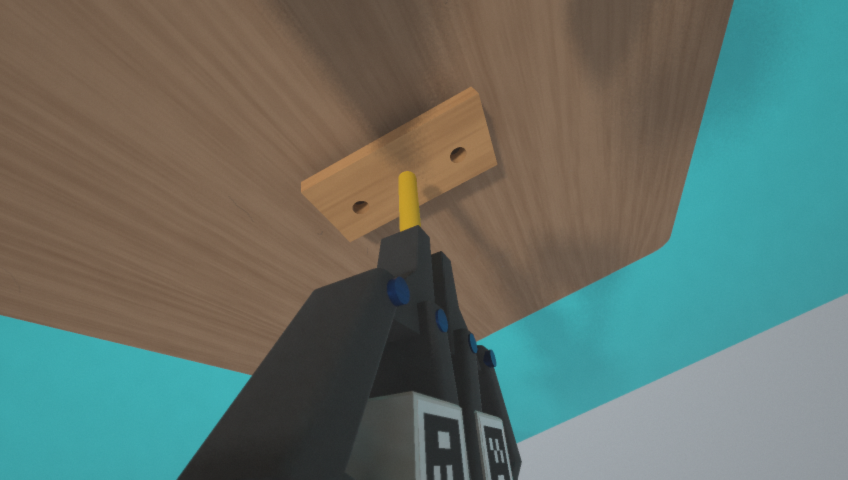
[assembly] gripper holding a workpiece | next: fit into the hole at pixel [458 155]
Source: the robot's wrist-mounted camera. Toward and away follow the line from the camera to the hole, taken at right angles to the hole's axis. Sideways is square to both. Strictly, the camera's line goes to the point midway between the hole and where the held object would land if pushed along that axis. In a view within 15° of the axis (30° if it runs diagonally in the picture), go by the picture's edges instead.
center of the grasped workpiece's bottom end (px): [407, 178]
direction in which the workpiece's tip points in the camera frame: [-0.07, -0.73, 0.68]
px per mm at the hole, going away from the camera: 2.1
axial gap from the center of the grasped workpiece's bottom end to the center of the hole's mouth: 11.0 mm
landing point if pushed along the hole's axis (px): [400, 162]
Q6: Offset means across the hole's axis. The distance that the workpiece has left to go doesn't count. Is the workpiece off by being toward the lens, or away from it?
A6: Toward the lens, 11.0 mm.
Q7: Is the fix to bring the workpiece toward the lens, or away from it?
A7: Away from the lens, 11.0 mm.
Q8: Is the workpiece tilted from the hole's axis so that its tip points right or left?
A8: right
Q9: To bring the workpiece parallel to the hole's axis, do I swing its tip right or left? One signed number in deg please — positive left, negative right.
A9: +11
